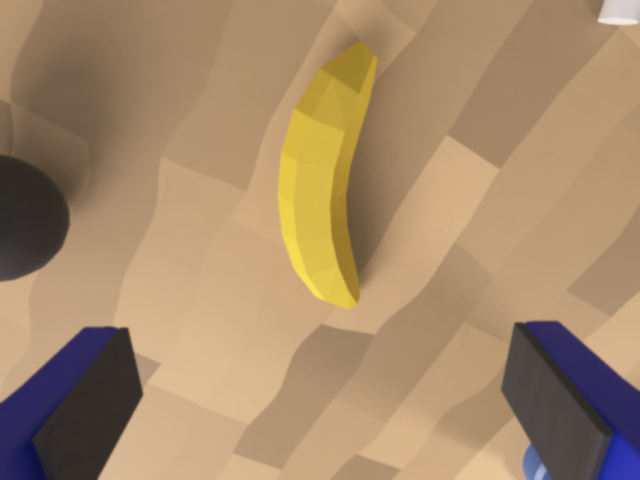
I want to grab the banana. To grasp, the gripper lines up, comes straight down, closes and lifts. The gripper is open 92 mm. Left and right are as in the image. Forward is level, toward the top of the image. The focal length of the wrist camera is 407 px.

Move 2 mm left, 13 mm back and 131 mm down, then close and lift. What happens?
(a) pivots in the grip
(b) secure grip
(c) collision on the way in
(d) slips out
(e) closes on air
b
